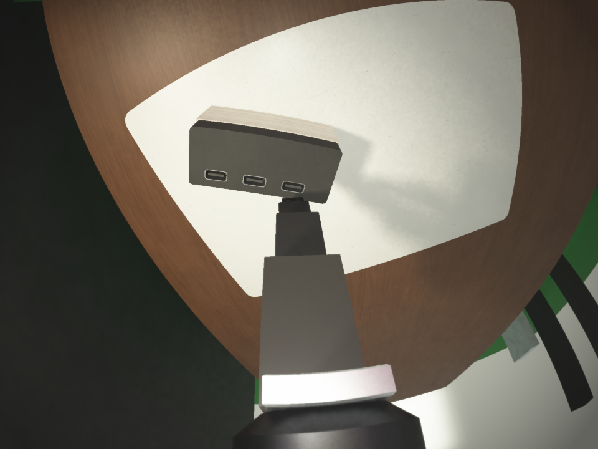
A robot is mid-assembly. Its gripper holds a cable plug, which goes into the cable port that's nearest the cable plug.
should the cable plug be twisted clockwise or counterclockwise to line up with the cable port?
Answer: clockwise
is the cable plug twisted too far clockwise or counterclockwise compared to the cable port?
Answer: counterclockwise
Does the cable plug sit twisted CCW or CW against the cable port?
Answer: It sits twisted 12.4° CCW.
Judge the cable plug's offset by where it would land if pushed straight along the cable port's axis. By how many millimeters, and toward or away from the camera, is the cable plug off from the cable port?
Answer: 3.3 mm away from the camera.
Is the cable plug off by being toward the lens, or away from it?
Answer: Away from the lens, 3.3 mm.
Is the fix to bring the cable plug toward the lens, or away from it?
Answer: Toward the lens, 3.3 mm.
